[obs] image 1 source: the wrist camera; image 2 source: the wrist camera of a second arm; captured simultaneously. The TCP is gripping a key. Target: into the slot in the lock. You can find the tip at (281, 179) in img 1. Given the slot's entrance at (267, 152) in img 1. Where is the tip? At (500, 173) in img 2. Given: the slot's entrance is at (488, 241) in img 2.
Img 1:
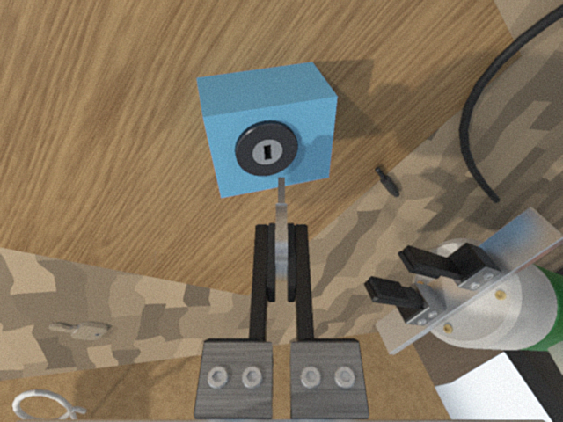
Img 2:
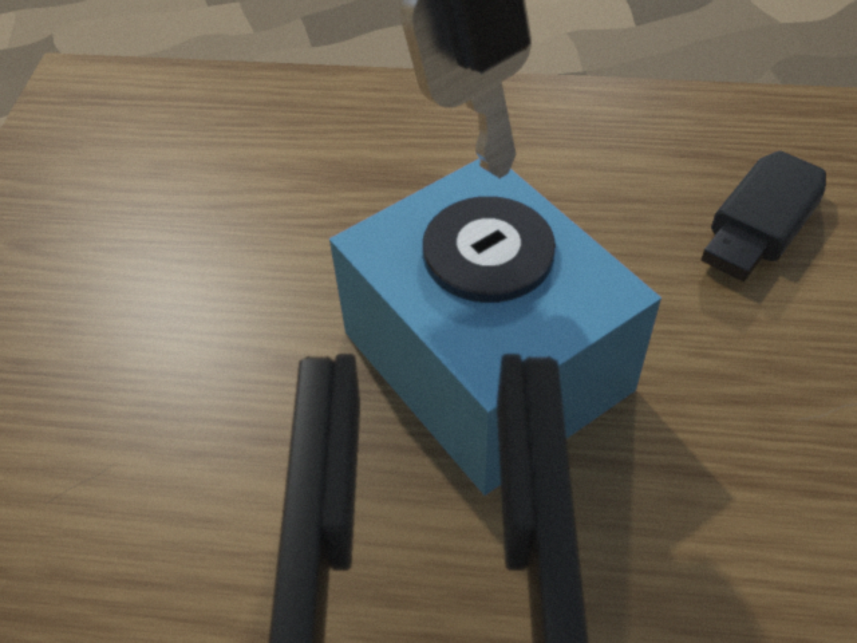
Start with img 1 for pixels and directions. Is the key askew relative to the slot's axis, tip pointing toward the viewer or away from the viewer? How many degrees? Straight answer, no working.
toward, 1 degree
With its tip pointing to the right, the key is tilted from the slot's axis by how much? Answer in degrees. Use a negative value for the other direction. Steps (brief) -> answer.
Tip at (281, 179)
30 mm back along its center line: (281, 243)
If it were straight, that would be at (303, 237)
The difference has a component of 22.7 px to the left
At about 2.99 px/mm, that's 22.7 / 2.99 = 7.6 mm
Its rear end leans asin(7.6 / 30) = 15° that way, so its tip points to the right
So: 15
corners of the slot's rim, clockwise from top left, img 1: (263, 145), (270, 144), (271, 158), (264, 160)
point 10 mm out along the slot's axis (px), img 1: (272, 166)
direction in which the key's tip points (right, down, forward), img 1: [0.00, -0.78, 0.62]
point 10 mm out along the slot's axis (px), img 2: (489, 207)
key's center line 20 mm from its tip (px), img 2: (479, 80)
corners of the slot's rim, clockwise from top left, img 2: (469, 245), (498, 228), (507, 237), (478, 254)
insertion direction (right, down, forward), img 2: [0.03, 0.61, 0.79]
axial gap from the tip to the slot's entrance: 19.4 mm
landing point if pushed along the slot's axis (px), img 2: (497, 243)
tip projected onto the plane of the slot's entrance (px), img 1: (270, 149)
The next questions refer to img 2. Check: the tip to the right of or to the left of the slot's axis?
right
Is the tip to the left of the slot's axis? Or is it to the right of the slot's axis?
right
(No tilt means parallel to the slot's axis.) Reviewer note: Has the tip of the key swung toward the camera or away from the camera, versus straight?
The tip has swung 8° toward the camera.
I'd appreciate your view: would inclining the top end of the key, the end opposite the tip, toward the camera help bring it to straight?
Yes
